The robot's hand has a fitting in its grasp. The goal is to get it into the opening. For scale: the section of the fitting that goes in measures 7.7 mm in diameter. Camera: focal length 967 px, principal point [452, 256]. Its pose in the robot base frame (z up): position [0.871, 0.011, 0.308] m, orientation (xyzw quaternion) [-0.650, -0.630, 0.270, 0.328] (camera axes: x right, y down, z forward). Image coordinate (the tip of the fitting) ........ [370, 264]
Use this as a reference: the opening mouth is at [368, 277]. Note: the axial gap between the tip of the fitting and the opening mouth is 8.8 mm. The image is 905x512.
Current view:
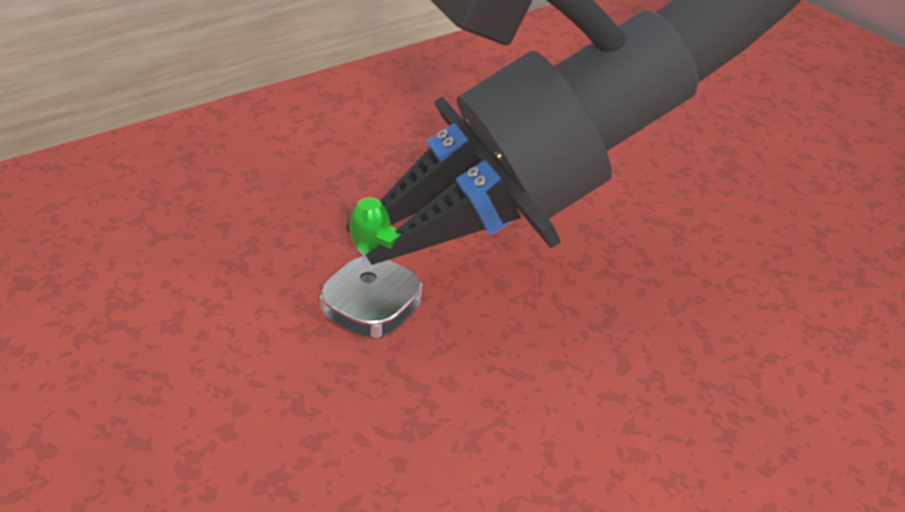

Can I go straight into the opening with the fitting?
No. Swing the fitting's tail end 3 degrees nearer to the camera, pivoting on its bottom. Move the fitting 1 mm to the left. Then slide it straight in.
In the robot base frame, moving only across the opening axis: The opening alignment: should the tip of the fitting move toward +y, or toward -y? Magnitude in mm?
1 mm -y
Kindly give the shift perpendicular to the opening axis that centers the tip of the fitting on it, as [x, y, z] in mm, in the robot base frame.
[-0.4, -1.1, 0.0]
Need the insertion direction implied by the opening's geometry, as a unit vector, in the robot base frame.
[0.00, 0.00, -1.00]
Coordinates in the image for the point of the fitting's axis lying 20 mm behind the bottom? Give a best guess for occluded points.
[369, 231]
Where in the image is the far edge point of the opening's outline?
[368, 271]
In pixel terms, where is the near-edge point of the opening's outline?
[368, 283]
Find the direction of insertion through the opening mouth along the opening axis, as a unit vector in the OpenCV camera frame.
[-0.06, 0.77, 0.64]
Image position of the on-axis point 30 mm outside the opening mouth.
[368, 230]
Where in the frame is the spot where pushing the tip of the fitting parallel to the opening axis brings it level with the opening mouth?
[370, 277]
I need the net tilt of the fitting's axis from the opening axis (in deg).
4
